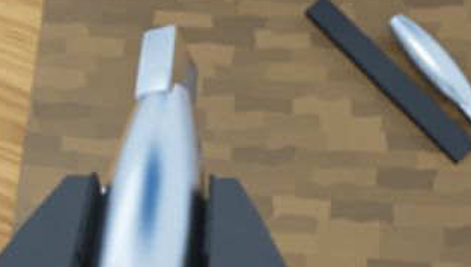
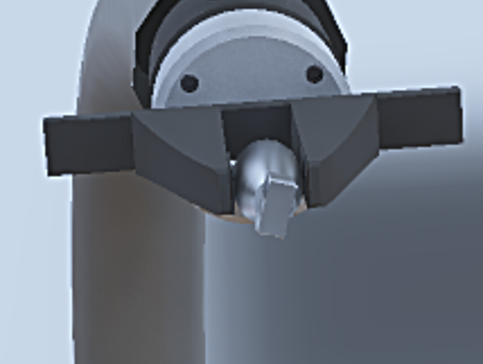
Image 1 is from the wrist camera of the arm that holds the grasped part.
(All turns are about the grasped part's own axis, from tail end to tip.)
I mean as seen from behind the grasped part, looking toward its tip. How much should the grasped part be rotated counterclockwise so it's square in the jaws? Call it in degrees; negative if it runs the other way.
-18
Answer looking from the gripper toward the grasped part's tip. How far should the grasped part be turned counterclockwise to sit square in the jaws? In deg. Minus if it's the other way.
-18
